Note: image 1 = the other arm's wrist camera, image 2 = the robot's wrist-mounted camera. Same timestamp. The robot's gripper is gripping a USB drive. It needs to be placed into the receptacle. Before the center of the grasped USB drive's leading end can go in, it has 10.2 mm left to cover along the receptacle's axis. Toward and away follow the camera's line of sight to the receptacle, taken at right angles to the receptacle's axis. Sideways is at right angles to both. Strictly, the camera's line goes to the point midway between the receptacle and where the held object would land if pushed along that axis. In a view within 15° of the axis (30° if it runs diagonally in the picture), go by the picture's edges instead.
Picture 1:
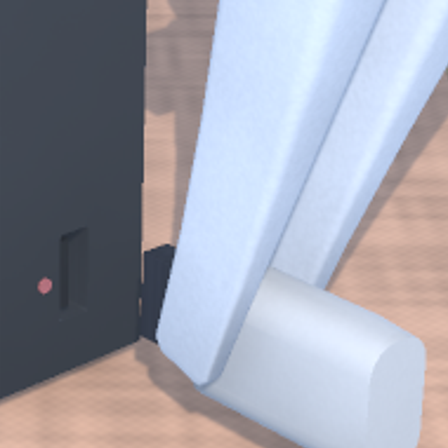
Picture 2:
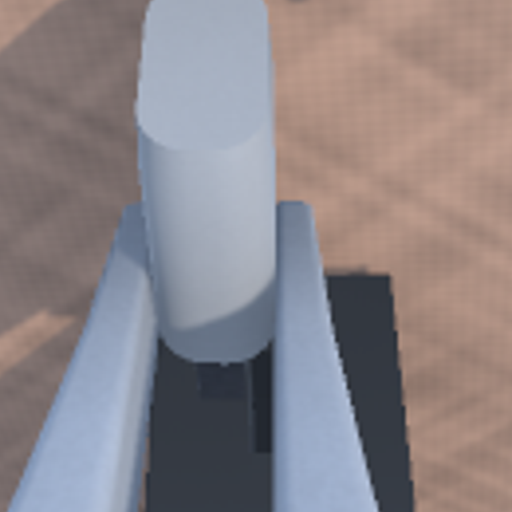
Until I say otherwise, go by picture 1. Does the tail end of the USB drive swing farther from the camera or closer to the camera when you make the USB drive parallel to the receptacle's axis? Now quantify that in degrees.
1 degree farther
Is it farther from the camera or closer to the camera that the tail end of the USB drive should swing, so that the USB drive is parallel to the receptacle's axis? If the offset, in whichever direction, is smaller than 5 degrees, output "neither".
neither
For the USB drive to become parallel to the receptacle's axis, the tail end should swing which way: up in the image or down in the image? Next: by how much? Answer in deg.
1 degree up
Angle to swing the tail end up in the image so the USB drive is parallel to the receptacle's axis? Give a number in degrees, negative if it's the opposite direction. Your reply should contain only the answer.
+1
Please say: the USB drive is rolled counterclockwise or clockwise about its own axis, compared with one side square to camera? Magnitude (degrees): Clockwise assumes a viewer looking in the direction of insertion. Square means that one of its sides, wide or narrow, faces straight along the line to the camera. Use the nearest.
34 degrees counterclockwise
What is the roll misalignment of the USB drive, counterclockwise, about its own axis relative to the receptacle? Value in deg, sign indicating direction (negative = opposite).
-1
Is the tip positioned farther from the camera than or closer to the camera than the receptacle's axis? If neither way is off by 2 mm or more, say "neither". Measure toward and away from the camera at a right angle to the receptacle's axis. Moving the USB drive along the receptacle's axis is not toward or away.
Farther
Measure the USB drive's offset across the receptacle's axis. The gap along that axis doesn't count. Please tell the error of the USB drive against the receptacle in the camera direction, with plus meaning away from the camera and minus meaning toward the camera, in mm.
+4 mm
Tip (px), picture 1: (153, 289)
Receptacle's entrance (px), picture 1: (74, 273)
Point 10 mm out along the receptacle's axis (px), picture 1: (127, 299)
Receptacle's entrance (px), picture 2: (273, 394)
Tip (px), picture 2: (224, 343)
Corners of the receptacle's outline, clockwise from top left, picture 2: (248, 340), (295, 339), (299, 453), (249, 453)
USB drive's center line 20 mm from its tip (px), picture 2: (215, 220)
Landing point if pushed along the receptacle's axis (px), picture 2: (229, 396)
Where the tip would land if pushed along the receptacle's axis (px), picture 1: (98, 263)
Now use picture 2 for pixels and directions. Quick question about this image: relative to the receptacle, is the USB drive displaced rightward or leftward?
It's displaced leftward.
